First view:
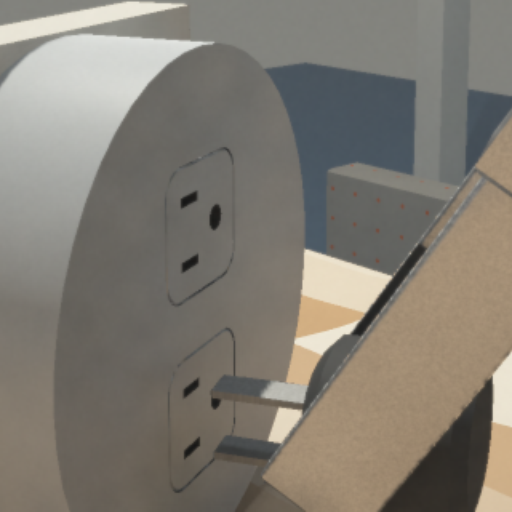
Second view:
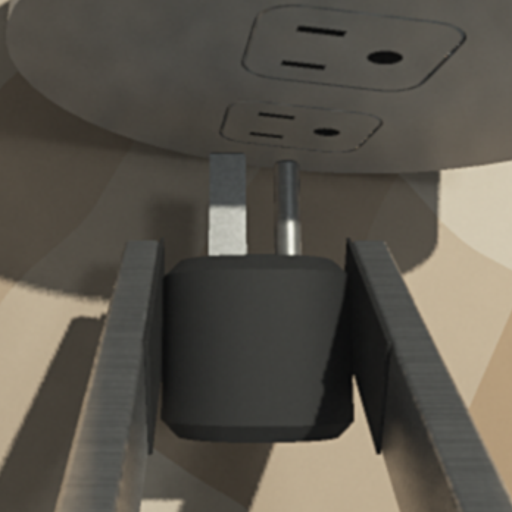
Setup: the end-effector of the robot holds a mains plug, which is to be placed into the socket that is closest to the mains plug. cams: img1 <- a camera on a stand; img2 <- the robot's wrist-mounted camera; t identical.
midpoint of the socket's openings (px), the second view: [297, 128]
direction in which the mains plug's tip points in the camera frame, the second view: [0.00, -0.98, 0.21]
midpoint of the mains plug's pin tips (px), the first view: [227, 403]
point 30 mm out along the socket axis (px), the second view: [286, 281]
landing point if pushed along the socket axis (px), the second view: [258, 114]
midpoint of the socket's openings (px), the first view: [203, 407]

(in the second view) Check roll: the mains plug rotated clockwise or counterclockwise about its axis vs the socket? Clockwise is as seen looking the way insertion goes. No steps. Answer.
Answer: counterclockwise
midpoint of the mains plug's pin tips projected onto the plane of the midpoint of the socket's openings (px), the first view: [183, 394]

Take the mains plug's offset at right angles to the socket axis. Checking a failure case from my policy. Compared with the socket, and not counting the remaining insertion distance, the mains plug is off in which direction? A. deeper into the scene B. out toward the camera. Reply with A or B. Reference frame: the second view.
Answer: B

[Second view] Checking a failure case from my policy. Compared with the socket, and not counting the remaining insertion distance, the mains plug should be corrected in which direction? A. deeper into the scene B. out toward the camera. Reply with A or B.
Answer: A
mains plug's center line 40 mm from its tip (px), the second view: [256, 384]
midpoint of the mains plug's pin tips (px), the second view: [254, 162]
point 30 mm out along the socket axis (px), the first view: [343, 434]

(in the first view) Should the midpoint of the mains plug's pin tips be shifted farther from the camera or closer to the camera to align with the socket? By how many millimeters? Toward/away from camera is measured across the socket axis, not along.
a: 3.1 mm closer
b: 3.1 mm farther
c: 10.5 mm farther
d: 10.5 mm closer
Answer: c
